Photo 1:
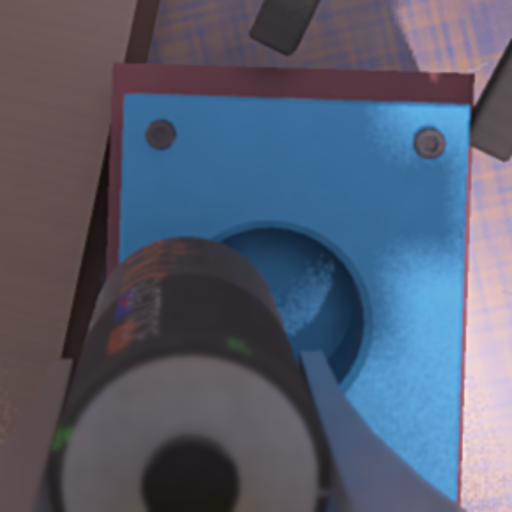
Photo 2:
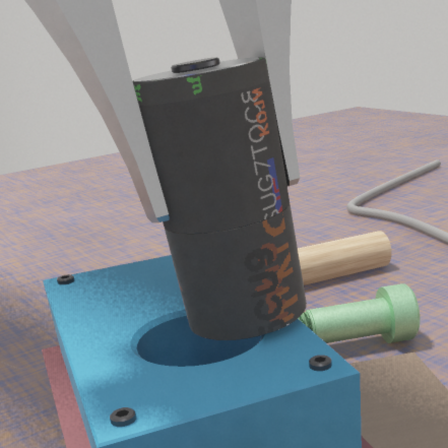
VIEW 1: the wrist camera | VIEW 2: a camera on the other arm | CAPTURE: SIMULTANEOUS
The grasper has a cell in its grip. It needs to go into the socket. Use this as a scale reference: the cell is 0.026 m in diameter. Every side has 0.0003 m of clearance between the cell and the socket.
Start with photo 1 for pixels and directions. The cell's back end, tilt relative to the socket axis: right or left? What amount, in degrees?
5 degrees right
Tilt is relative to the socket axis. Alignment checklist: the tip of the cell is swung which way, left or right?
left
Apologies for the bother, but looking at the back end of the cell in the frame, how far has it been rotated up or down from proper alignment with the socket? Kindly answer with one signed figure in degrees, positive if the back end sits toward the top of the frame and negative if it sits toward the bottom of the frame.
-3°
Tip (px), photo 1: (185, 327)
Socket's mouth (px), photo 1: (270, 322)
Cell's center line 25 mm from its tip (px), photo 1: (187, 388)
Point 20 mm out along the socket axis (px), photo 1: (271, 359)
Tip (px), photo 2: (248, 314)
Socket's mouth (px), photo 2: (199, 333)
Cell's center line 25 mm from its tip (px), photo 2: (224, 202)
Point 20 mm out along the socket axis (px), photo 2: (185, 243)
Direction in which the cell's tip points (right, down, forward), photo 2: [0.16, 0.87, 0.47]
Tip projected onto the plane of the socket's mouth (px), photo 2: (249, 319)
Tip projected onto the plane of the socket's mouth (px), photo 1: (186, 325)
